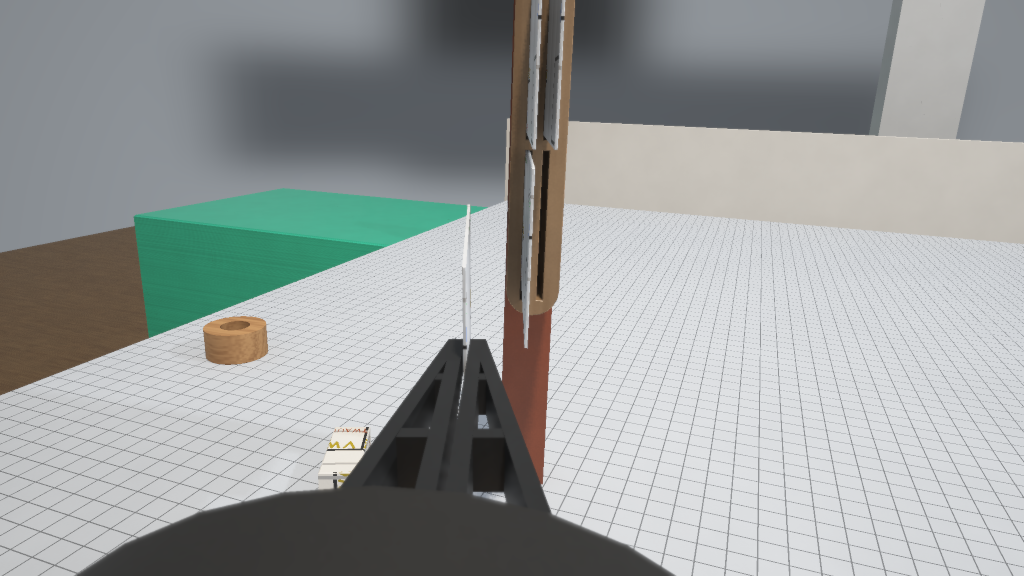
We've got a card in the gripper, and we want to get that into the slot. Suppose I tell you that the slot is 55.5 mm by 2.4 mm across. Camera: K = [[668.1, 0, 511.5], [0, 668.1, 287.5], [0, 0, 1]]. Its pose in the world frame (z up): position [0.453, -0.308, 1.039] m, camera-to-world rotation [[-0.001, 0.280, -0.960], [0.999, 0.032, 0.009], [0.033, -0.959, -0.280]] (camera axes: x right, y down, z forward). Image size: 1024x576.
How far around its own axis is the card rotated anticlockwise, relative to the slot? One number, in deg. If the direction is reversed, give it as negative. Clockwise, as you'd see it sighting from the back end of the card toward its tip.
1

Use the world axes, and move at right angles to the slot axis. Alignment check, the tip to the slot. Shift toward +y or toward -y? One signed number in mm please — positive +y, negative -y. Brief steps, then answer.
Move to the right ≈ 26.6 mm, along [0.00, 1.00, 0.03]
Move toward the bottom of the picture ≈ -17.2 mm, along [0.00, 0.03, -1.00]
y: 26.6 × 1.0 + -17.2 × 0.03 = 26.1 mm
Answer: 26.1

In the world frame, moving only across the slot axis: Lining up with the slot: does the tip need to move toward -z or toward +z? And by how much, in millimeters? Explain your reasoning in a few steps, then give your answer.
Move to the right ≈ 26.6 mm, along [0.00, 1.00, 0.03]
Move toward the bottom of the picture ≈ -17.2 mm, along [0.00, 0.03, -1.00]
z: 26.6 × 0.03 + -17.2 × -1.0 = 18.0 mm
Answer: +z, 18.0 mm

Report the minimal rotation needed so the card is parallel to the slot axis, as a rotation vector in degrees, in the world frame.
[0, 0, -3]

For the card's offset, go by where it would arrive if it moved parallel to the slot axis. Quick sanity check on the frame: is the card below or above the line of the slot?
Below

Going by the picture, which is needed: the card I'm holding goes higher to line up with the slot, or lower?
higher

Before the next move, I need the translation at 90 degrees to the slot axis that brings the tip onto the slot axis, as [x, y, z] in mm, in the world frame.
[0.0, 26.1, 18.1]

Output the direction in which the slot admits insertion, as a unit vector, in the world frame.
[-1.00, 0.00, 0.00]

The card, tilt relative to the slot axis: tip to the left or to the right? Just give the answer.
Left

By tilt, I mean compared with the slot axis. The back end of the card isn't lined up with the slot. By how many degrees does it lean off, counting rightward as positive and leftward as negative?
+3°
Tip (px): (469, 278)
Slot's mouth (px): (542, 228)
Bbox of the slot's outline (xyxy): [536, 150, 549, 300]
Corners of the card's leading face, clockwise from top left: (467, 208), (470, 208), (471, 343), (468, 343)
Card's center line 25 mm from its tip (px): (468, 298)
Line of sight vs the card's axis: 16 degrees
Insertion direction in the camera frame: [0.00, -0.28, 0.96]
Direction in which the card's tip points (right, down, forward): [-0.05, -0.29, 0.96]
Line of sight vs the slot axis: 11 degrees

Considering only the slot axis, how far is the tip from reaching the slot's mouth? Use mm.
Hard to tell from nearly end-on: about 0 to 23 mm. A side view would help.
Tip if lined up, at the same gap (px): (543, 231)
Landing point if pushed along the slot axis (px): (470, 273)
